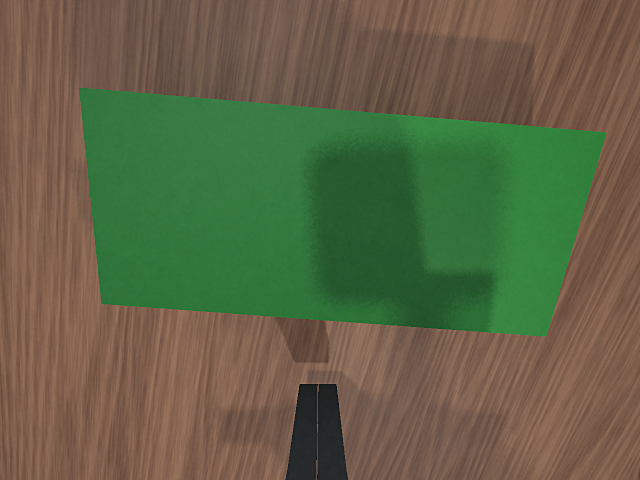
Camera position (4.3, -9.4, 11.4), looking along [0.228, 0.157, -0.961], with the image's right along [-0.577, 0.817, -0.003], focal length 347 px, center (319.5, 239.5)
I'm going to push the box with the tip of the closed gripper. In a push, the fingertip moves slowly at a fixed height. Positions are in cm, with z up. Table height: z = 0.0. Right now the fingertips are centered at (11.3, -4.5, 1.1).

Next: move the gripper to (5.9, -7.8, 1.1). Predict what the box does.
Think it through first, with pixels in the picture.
The push goes from (317, 392) to (332, 217).
In the picture, it goes mostly up.
The center of mass is at (333, 212).
The push's line passes through the center of mass.
Pushing up, through the center of mass, slides it with almost no turn.
Answer: It slides along with almost no turn.
